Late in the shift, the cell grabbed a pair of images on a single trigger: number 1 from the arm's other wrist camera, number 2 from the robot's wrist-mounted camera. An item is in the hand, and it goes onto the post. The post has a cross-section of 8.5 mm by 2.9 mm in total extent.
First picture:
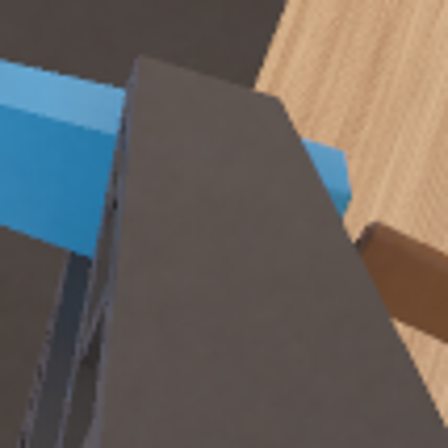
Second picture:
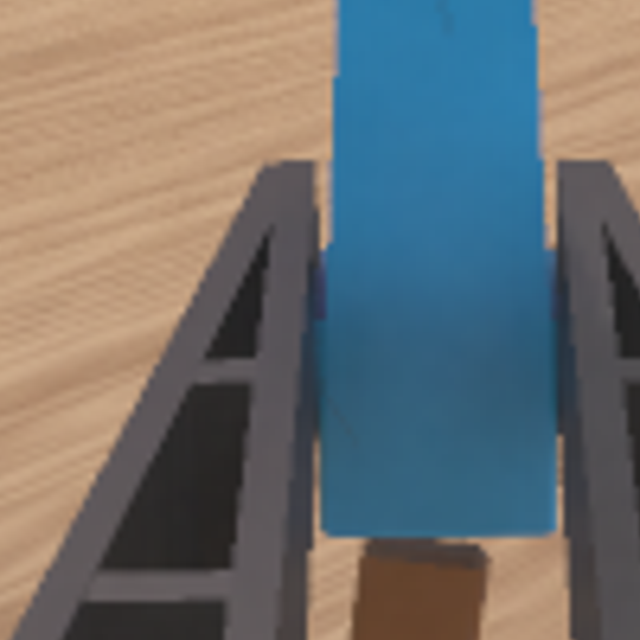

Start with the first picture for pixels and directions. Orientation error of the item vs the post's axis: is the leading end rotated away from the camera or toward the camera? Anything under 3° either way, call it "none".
none
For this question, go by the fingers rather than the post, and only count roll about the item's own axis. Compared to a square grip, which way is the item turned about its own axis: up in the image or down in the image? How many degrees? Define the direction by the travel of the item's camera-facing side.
0°
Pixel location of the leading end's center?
[322, 236]
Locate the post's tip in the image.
[350, 253]
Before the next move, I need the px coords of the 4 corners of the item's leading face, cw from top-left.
[346, 148], [354, 195], [297, 324], [292, 273]
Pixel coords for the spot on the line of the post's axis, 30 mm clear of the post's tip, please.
[71, 120]
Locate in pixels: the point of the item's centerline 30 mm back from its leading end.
[24, 147]
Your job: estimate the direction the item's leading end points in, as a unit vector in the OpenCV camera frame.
[0.95, 0.29, 0.15]
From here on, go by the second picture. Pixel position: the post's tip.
[427, 544]
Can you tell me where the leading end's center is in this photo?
[438, 499]
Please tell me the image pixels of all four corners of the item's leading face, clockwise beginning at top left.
[324, 461], [551, 459], [557, 538], [320, 540]
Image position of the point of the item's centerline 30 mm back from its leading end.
[436, 78]
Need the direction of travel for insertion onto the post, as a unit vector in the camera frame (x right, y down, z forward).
[-0.13, 0.92, 0.37]
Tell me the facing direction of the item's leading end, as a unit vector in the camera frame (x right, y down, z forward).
[0.00, 0.90, 0.44]
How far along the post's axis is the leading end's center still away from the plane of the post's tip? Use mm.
3.3 mm
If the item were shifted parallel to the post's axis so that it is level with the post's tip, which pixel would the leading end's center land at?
[432, 543]
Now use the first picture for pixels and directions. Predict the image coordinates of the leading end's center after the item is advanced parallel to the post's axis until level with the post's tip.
[352, 250]
